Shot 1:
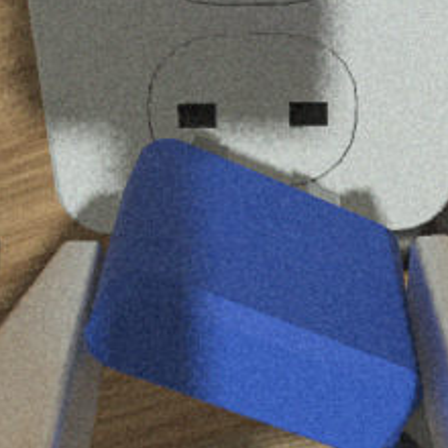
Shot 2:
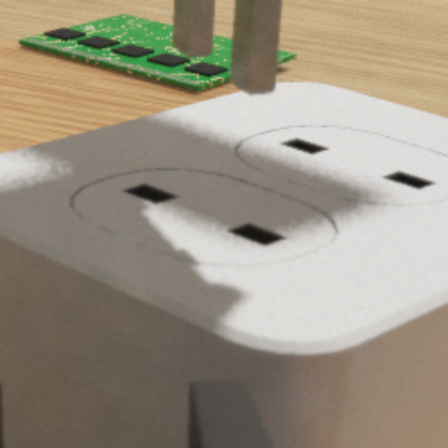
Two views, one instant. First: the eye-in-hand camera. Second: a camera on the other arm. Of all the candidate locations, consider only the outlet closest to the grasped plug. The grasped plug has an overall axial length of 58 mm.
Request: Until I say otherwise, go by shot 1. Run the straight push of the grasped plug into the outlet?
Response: Not yet. Roll the grasped plug 25.5° counterclockwise, as seen from its rear end. Shift the grasped plug 1.9 mm left and 0.8 mm to the near side. Then slide it straight in.
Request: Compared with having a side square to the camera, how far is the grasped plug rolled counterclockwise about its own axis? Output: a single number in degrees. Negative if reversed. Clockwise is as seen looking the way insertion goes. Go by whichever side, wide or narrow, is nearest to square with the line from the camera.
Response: -23.1
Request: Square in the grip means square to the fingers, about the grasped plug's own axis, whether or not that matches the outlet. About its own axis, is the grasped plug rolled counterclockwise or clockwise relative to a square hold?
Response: Clockwise
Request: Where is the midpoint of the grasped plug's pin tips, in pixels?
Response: (264, 172)
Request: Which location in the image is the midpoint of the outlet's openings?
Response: (252, 115)
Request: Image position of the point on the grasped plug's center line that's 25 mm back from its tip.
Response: (261, 247)
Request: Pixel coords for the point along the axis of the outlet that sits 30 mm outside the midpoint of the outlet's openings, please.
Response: (253, 189)
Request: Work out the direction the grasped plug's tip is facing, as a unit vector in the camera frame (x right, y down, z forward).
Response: [0.01, -0.57, 0.82]
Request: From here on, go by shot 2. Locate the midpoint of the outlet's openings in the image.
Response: (202, 213)
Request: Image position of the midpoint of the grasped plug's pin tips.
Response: (220, 70)
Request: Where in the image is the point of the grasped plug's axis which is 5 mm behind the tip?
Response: (222, 35)
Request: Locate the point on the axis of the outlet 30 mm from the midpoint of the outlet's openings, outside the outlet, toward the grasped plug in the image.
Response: (218, 12)
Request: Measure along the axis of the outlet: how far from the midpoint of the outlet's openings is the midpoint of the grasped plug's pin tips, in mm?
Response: 22.4 mm
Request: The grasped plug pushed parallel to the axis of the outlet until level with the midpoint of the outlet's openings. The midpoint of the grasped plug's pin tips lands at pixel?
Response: (208, 218)
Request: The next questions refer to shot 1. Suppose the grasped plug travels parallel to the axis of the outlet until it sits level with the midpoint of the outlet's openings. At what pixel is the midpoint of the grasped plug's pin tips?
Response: (262, 118)
